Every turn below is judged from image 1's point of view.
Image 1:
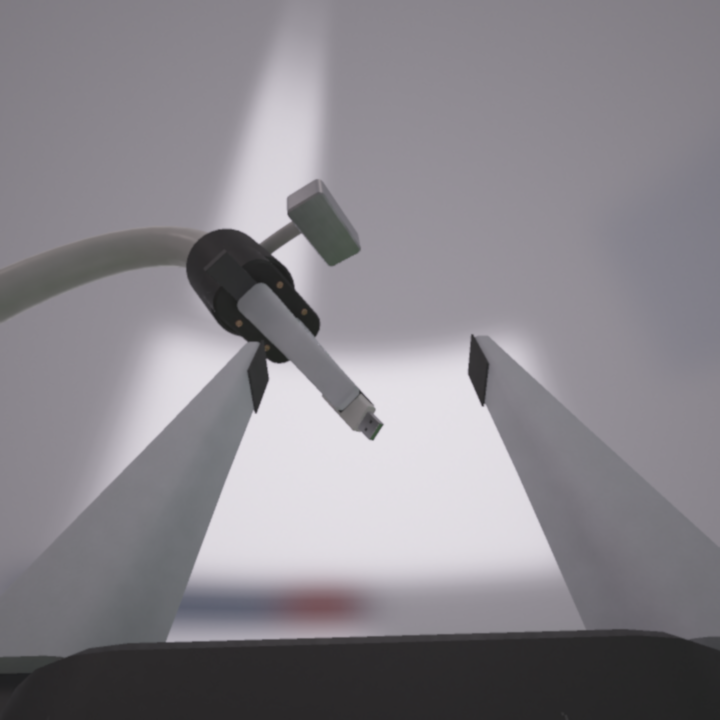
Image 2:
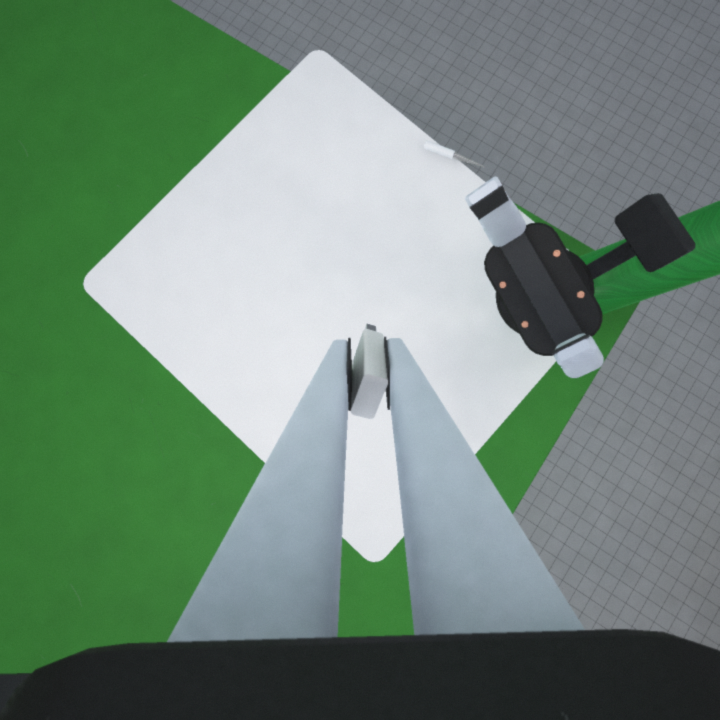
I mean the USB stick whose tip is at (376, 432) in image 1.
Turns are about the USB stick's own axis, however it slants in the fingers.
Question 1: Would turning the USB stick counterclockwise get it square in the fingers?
No
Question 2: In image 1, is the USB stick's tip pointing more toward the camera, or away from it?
Toward
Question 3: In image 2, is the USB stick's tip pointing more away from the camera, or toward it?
Away
